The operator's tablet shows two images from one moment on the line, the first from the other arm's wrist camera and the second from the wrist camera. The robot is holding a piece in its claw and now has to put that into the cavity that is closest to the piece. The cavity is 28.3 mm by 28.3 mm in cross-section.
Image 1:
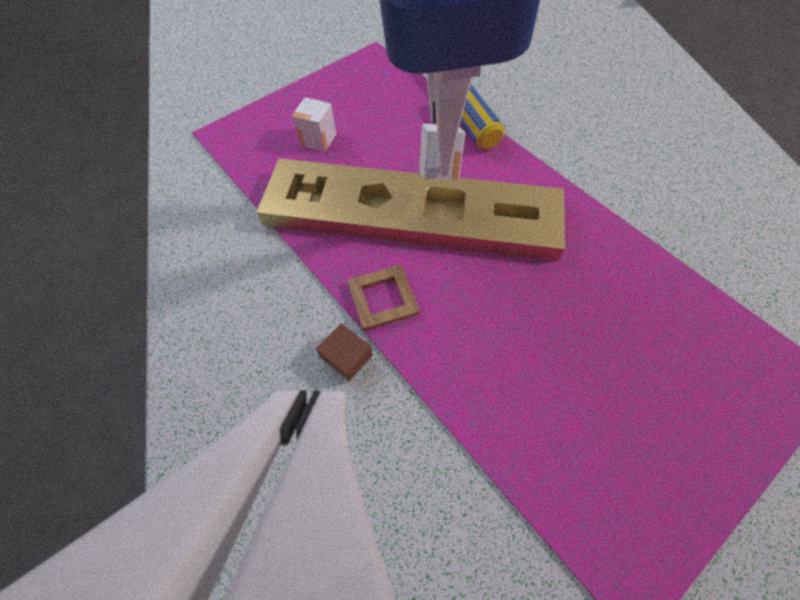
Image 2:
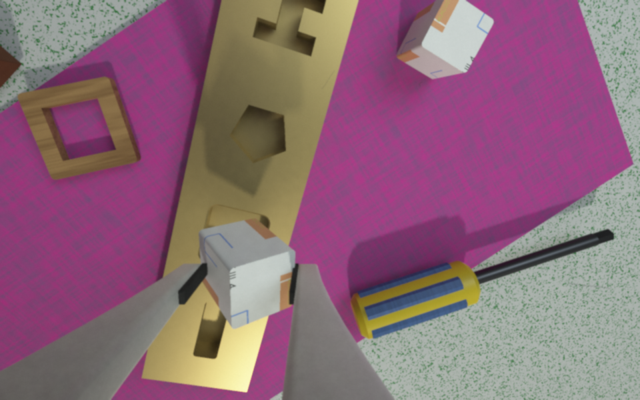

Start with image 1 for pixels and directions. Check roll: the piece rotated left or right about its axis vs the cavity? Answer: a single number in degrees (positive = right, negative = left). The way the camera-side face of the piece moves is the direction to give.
16
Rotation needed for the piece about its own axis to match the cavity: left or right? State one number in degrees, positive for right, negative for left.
-16
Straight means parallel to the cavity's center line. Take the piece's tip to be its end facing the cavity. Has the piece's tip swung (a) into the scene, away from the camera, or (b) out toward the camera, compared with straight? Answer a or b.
b
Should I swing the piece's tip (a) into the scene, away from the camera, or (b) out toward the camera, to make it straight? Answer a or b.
a
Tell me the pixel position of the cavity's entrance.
(444, 203)
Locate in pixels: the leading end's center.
(438, 174)
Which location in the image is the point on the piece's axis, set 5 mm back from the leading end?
(439, 166)
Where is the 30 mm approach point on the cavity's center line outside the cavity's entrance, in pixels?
(447, 172)
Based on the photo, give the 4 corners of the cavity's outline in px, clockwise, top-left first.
(427, 186), (465, 190), (462, 220), (422, 216)
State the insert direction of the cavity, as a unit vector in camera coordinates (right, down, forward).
[0.02, 0.49, 0.87]
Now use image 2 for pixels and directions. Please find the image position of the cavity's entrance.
(234, 238)
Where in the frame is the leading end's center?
(230, 250)
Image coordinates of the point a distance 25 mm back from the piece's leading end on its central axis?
(258, 282)
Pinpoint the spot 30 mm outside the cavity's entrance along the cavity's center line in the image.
(226, 265)
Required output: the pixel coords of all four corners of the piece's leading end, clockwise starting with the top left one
(198, 230), (256, 217), (257, 267), (202, 284)
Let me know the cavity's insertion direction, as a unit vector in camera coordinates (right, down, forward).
[-0.13, -0.23, 0.96]
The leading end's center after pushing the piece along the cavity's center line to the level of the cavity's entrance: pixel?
(236, 227)
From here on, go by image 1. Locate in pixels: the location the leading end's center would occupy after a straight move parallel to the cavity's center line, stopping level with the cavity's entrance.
(436, 202)
